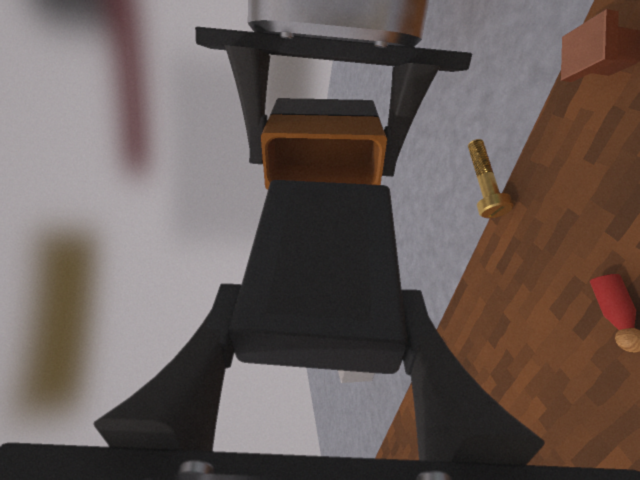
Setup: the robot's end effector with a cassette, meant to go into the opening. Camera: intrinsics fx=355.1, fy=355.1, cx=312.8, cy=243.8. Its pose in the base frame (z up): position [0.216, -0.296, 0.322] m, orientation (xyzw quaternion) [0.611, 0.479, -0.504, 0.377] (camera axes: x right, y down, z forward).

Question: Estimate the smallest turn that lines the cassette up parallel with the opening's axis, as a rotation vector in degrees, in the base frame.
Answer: [-2, 0, 8]
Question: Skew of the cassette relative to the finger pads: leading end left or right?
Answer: right
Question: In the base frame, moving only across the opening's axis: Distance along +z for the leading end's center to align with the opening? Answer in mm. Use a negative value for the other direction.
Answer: 2
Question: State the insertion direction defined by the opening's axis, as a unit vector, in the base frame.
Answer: [-0.79, -0.59, -0.19]
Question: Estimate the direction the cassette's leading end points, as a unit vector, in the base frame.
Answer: [-0.86, -0.46, -0.21]
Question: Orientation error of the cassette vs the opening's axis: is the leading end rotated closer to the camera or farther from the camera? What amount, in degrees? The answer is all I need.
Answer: 8.3 degrees closer
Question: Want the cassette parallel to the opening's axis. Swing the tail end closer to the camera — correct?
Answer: yes
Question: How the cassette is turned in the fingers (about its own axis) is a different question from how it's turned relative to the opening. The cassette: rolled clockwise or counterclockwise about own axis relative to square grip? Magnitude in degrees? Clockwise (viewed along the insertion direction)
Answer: 0.2 degrees counterclockwise
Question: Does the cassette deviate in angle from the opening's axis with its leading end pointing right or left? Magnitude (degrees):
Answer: 2.6 degrees right
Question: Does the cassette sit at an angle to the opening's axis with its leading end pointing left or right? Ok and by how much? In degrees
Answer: 2.6 degrees right
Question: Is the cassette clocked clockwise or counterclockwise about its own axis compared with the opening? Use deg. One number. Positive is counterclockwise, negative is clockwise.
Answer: 0.0
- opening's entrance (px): (322, 164)
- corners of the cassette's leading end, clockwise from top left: (271, 179), (389, 185), (382, 220), (274, 214)
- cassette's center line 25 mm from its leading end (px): (324, 251)
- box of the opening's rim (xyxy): [266, 138, 381, 188]
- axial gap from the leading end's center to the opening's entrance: 30 mm
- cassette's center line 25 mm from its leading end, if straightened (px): (328, 243)
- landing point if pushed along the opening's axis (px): (328, 164)
